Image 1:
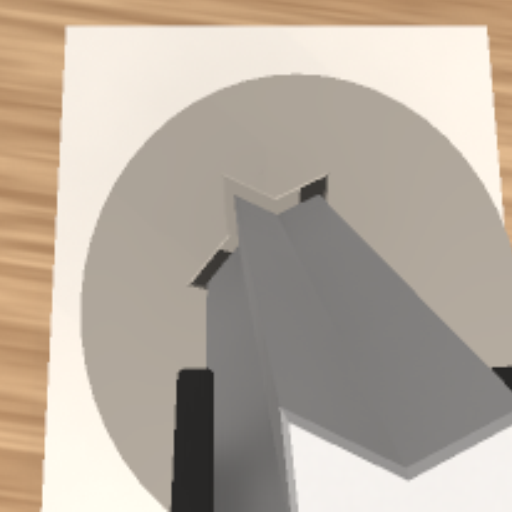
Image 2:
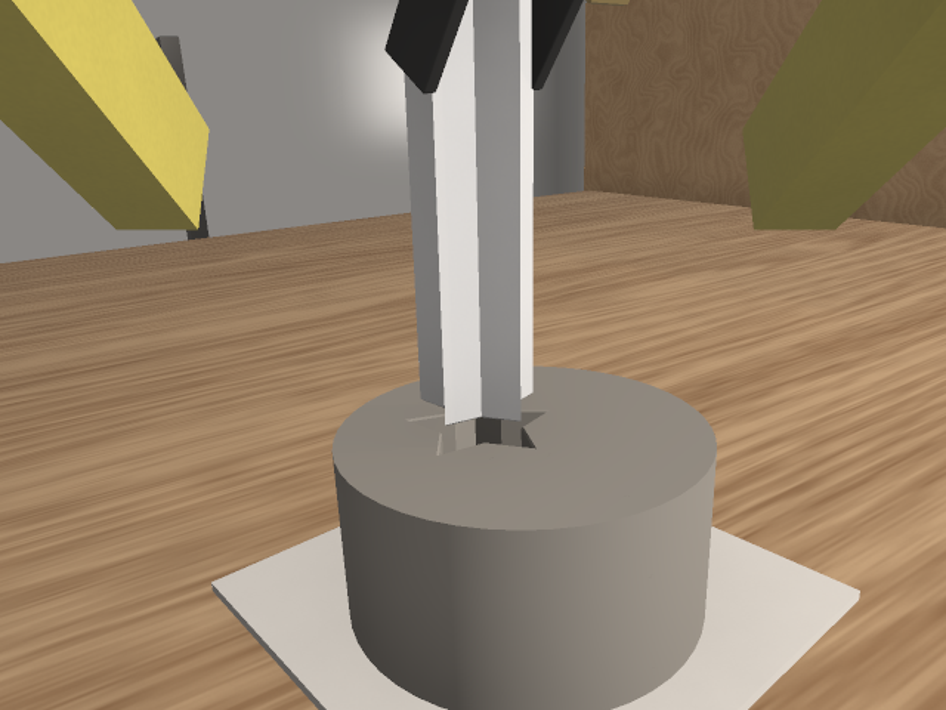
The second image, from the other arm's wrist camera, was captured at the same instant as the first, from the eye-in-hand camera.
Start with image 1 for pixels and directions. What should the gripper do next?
It's lined up and straight, so push it straight in.

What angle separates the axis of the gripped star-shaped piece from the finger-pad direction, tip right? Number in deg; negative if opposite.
0
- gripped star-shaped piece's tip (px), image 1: [277, 257]
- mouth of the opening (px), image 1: [276, 252]
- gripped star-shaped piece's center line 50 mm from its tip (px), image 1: [301, 320]
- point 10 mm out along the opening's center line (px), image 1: [279, 261]
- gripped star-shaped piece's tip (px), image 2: [478, 404]
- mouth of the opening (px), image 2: [480, 424]
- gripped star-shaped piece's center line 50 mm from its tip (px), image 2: [474, 242]
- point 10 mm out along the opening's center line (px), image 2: [479, 394]
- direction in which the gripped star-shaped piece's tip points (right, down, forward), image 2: [0.02, 0.94, 0.33]
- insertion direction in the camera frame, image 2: [0.04, 0.95, 0.32]
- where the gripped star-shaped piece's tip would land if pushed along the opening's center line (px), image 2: [479, 424]
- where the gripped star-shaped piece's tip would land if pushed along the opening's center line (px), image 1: [275, 252]
